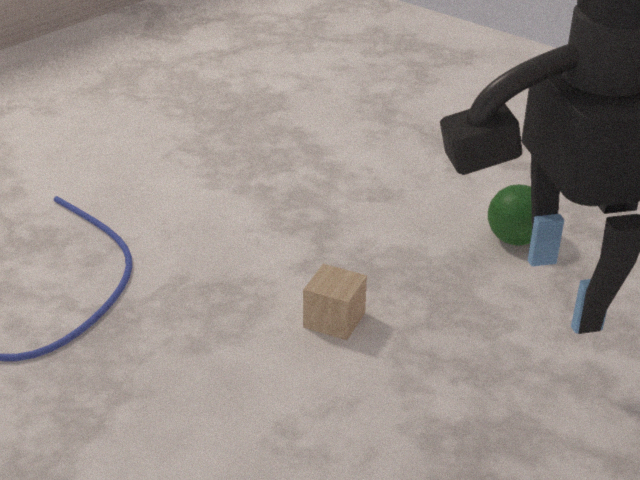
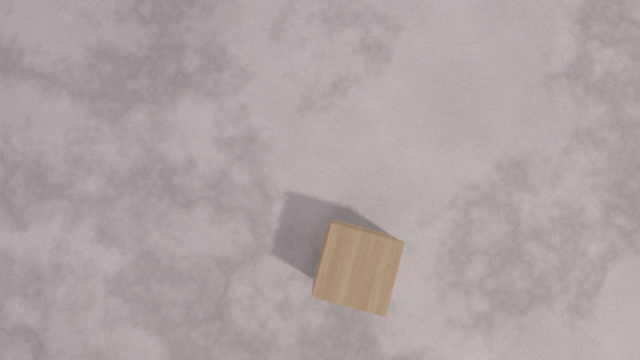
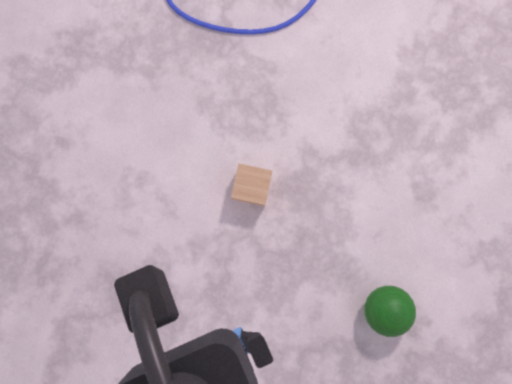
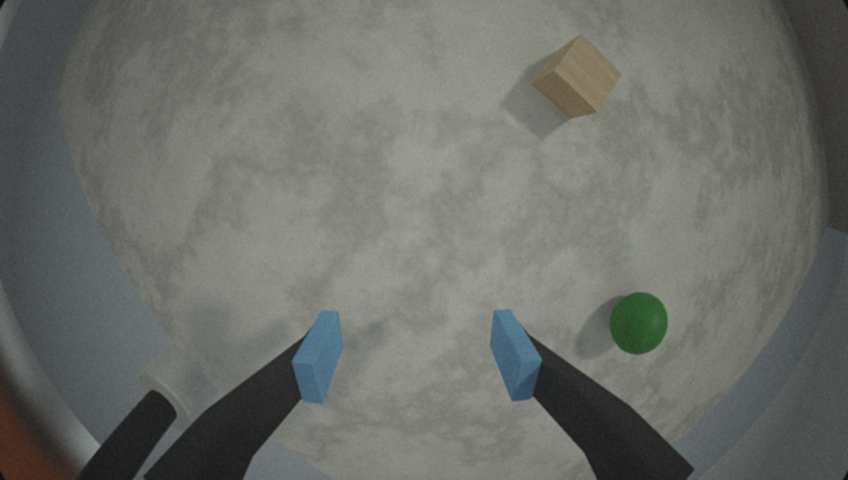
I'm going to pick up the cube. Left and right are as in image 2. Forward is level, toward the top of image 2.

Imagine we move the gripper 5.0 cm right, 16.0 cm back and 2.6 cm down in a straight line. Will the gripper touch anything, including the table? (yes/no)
no
